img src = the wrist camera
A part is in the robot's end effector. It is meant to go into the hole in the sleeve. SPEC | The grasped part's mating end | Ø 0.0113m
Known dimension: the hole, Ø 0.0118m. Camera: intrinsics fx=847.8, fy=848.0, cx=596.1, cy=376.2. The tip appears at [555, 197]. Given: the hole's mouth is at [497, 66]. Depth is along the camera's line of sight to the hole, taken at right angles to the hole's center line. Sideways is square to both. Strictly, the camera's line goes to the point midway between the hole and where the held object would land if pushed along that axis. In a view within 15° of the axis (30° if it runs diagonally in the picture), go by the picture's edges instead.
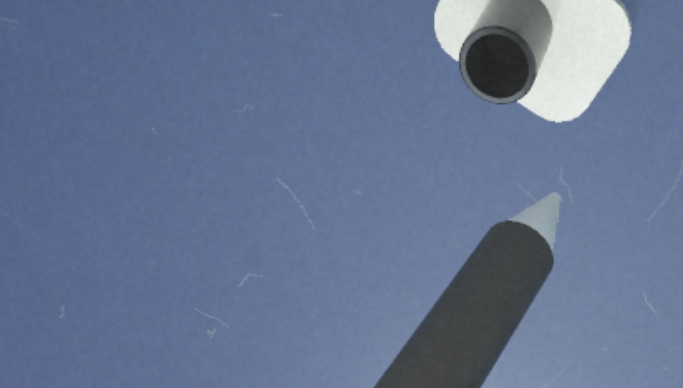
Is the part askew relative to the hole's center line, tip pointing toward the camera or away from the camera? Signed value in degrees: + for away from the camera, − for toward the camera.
-9

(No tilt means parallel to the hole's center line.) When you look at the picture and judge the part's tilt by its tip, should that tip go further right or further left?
The tip should go further left.

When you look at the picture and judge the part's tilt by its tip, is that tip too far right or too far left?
The tip is too far right.

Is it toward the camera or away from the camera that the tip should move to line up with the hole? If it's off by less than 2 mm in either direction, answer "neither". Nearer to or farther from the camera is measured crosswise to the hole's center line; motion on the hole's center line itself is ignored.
Toward
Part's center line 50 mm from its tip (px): [438, 373]
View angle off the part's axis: 38 deg
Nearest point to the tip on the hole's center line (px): [485, 90]
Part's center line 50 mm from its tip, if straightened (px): [509, 365]
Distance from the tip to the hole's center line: 23.3 mm
